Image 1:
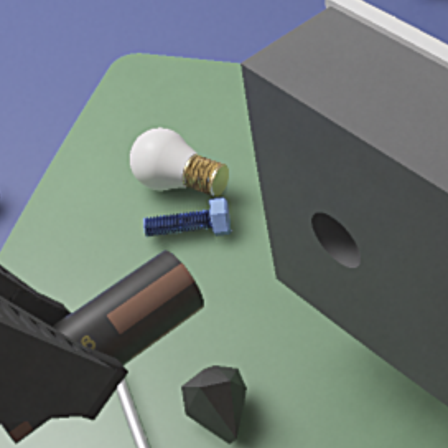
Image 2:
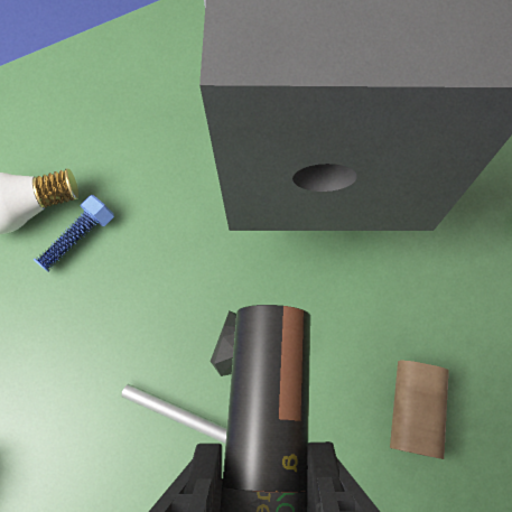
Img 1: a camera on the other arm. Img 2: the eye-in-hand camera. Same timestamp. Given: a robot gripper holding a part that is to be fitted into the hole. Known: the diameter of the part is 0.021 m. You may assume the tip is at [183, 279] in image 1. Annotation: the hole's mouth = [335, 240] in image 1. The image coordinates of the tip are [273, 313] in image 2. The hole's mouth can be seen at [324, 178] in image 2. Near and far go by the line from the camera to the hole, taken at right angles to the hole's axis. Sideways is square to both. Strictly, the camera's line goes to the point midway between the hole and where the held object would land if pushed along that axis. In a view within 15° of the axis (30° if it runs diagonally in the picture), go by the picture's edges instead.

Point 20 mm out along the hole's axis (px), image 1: [291, 277]
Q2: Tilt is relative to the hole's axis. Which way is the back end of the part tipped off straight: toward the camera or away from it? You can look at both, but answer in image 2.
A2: The back end is tipped toward the camera.
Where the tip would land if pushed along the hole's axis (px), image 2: [273, 163]
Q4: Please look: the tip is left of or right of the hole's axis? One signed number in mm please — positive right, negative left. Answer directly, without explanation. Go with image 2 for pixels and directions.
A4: -16.8
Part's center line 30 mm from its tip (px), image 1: [103, 335]
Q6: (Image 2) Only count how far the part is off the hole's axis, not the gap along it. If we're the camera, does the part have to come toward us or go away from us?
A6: away from us
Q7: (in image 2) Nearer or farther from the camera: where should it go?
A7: farther
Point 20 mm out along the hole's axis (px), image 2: [327, 233]
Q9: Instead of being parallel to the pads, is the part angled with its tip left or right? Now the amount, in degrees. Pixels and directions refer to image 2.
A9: Right, 3°
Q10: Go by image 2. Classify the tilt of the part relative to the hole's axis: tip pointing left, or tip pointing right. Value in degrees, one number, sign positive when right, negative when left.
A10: 3
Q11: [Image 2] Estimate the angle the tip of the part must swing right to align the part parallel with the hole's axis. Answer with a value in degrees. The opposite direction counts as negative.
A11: -3
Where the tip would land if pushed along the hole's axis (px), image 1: [294, 191]
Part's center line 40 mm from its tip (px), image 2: [265, 475]
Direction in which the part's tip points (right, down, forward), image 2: [0.04, -0.88, 0.47]
